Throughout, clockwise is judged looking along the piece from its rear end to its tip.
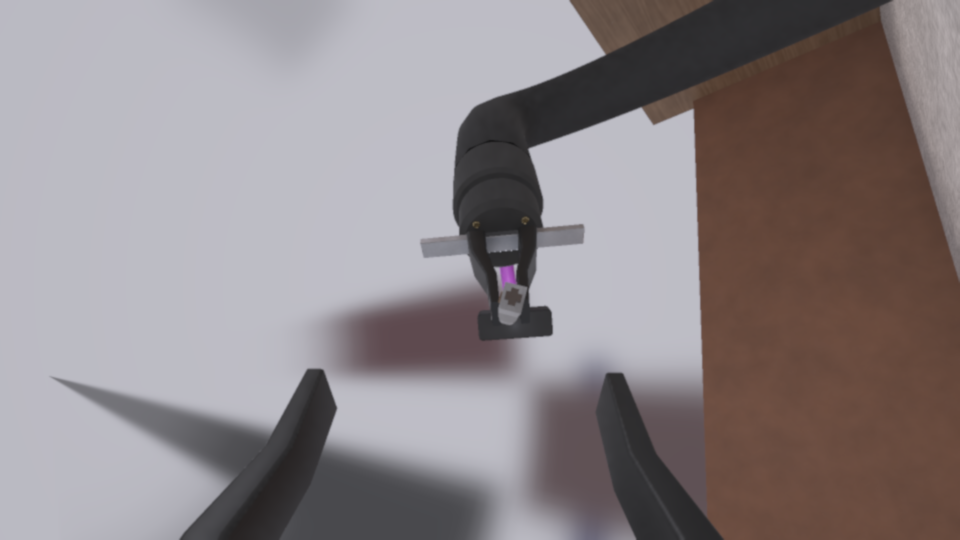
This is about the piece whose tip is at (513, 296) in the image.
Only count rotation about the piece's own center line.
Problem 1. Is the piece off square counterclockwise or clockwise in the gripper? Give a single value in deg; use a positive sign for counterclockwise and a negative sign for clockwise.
+19
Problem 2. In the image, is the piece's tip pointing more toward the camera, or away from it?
toward
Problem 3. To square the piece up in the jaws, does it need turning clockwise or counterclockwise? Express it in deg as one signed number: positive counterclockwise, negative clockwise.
-19
